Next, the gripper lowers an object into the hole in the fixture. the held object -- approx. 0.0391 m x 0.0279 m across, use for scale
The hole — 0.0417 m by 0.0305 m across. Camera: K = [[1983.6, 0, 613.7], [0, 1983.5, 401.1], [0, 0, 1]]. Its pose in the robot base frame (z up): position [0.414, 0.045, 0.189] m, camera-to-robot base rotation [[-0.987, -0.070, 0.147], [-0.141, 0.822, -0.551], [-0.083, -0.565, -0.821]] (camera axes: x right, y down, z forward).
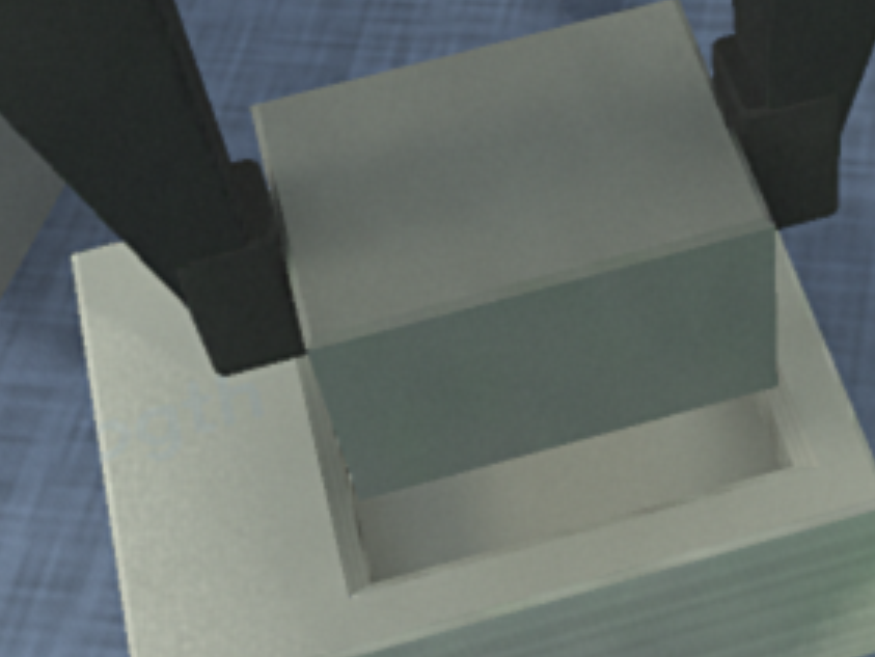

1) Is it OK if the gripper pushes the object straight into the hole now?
Yes. It's lined up and straight, so slide it straight in.
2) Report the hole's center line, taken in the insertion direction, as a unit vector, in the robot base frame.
[0.00, 0.00, -1.00]
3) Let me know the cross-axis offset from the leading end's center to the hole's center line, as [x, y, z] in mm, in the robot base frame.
[0.3, 0.1, 0.0]
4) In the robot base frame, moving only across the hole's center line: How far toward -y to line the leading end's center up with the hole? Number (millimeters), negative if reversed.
-0.1
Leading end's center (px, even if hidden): (534, 329)
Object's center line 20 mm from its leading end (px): (508, 191)
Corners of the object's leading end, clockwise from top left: (314, 275), (685, 177), (768, 387), (366, 496)
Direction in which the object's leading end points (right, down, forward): [0.08, 0.56, 0.82]
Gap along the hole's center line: 9.5 mm
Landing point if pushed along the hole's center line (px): (545, 387)
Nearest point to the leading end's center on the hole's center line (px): (530, 330)
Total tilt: 0 degrees
